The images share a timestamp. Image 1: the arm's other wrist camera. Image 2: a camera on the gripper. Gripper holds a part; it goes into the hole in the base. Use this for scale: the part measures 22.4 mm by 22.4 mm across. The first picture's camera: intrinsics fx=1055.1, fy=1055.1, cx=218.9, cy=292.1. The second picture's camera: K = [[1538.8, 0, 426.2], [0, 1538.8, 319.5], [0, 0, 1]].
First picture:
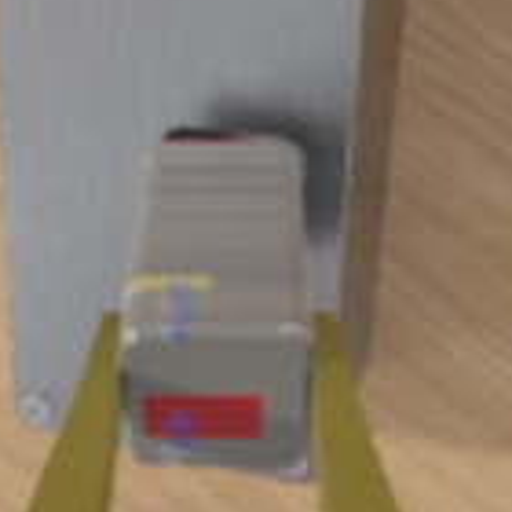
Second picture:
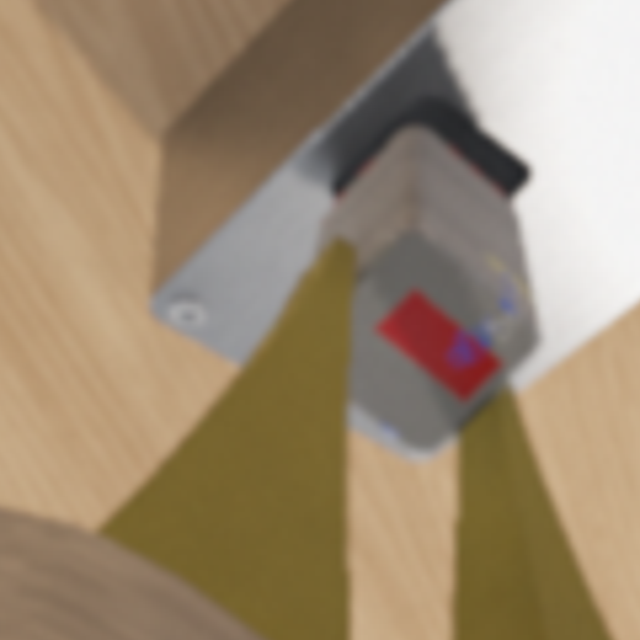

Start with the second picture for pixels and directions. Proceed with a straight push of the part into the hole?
Not yet. Tilt the part's back end 2° right and 21° away from the camera, pivoting on its leading end. Shift the part 3 mm right and 1 mm towards the camera. Then slide it straight in.
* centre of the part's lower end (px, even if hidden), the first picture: (221, 202)
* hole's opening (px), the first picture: (230, 203)
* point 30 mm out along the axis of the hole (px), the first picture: (163, 277)
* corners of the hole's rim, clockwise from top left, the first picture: (161, 123), (307, 141), (298, 282), (160, 260)
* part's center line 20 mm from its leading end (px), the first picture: (219, 281)
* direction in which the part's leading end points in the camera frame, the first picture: [0.01, -0.60, 0.80]
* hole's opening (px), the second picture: (433, 182)
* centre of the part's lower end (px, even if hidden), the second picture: (420, 223)
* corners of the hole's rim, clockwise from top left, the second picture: (319, 191), (429, 86), (546, 172), (437, 268)
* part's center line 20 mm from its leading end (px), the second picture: (419, 272)
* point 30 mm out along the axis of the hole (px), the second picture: (453, 320)
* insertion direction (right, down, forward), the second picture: [-0.09, -0.68, 0.73]
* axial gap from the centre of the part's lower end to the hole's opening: 7 mm
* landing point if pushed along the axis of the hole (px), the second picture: (416, 191)
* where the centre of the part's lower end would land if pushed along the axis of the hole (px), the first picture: (235, 187)
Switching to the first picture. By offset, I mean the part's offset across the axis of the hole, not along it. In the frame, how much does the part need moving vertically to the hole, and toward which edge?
3 mm, toward the bottom edge
